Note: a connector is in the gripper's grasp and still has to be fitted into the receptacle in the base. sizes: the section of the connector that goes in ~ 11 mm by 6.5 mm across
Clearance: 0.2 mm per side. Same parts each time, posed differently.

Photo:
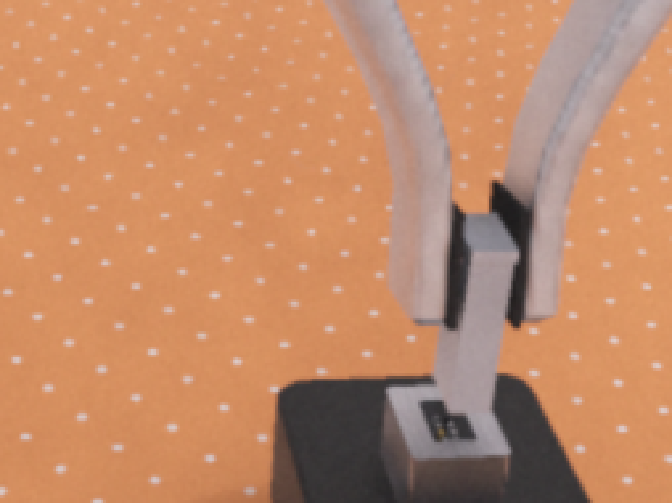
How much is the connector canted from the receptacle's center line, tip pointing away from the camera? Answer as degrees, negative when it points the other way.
-1
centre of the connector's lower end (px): (460, 395)
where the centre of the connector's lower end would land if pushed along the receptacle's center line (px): (457, 422)

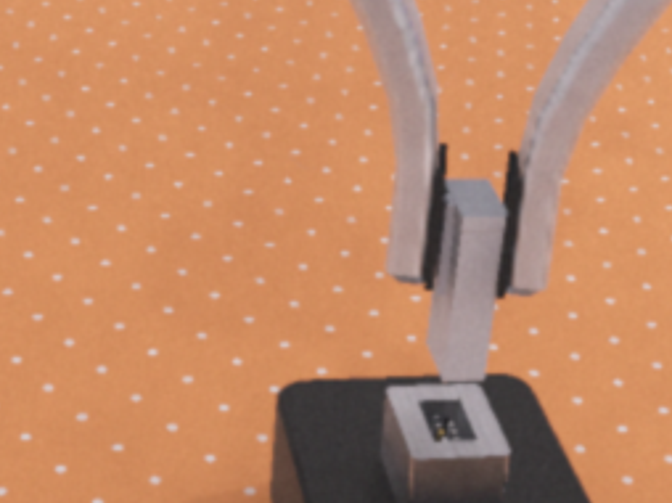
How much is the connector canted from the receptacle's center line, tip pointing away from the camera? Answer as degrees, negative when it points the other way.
0
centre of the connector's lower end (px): (454, 362)
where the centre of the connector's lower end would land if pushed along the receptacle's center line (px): (447, 420)

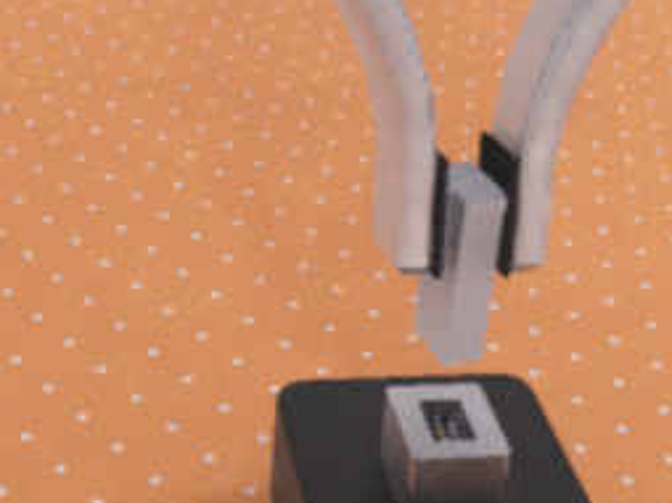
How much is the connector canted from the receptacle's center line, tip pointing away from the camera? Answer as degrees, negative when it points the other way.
+1
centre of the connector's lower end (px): (446, 345)
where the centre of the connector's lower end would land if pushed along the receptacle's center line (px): (439, 407)

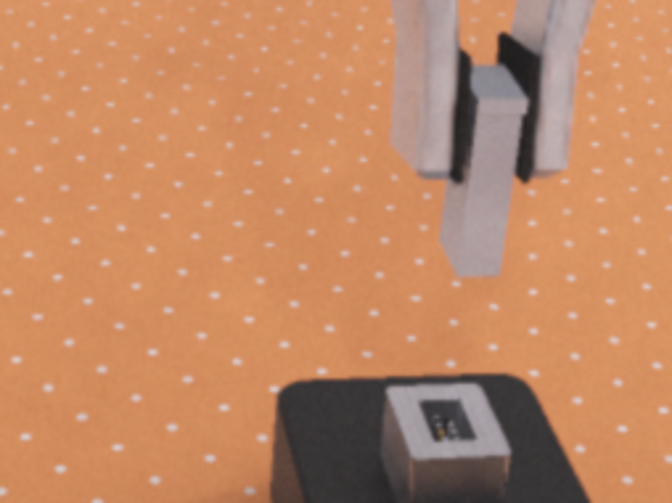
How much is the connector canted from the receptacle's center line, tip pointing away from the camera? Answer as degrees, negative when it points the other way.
0
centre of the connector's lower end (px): (468, 259)
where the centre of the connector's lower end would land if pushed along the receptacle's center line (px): (448, 419)

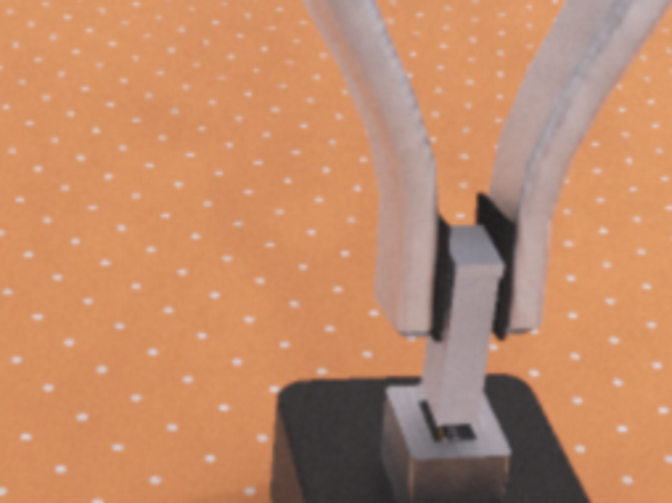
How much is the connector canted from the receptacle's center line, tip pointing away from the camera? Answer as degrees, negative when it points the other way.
0
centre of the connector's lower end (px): (449, 405)
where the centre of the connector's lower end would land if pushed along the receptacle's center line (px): (447, 420)

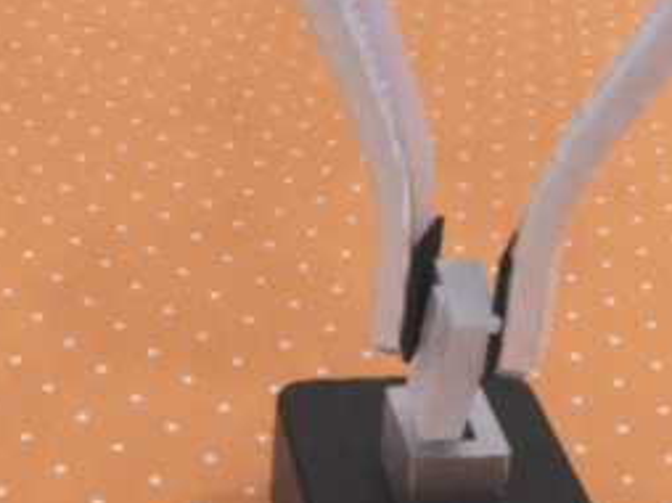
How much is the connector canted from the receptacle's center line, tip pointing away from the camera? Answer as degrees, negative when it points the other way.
+18
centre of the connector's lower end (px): (432, 412)
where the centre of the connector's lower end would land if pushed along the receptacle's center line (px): (431, 422)
